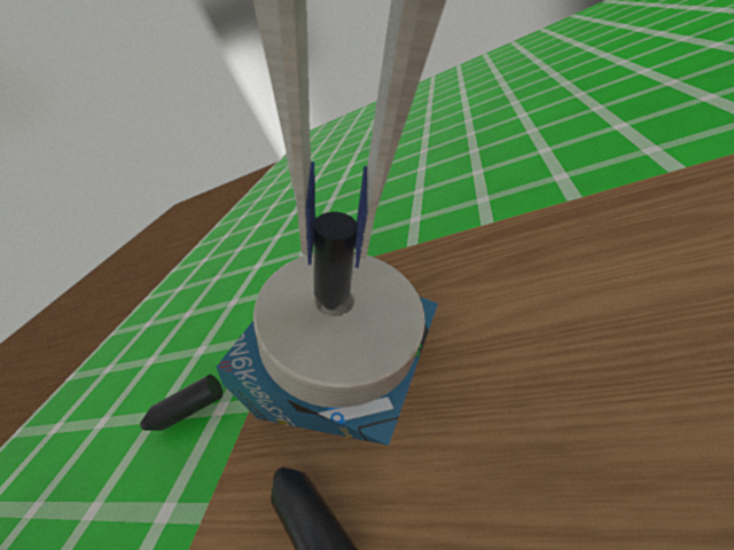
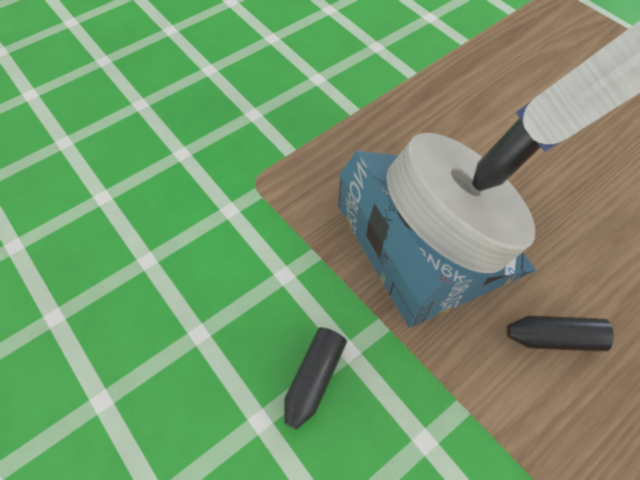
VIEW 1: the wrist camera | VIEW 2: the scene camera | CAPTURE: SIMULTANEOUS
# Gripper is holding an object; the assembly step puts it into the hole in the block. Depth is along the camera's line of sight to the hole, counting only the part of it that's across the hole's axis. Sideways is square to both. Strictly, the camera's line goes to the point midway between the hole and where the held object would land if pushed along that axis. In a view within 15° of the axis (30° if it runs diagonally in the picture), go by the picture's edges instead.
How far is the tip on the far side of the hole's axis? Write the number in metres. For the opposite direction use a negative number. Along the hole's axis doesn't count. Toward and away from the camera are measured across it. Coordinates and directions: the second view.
-0.0020
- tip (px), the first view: (331, 304)
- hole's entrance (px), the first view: (335, 299)
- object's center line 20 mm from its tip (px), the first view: (332, 276)
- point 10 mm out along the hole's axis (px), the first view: (336, 286)
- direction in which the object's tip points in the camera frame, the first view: [-0.11, 0.69, 0.72]
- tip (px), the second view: (477, 186)
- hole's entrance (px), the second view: (466, 181)
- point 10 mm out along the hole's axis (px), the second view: (479, 168)
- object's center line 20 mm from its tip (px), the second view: (504, 159)
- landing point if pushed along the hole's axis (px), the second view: (473, 190)
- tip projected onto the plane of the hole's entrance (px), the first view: (331, 308)
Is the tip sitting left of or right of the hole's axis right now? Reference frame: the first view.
left
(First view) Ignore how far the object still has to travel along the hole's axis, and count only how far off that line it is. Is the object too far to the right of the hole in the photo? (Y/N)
N
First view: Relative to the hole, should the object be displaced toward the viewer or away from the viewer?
Away from the viewer
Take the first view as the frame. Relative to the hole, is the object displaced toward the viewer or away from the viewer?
Toward the viewer
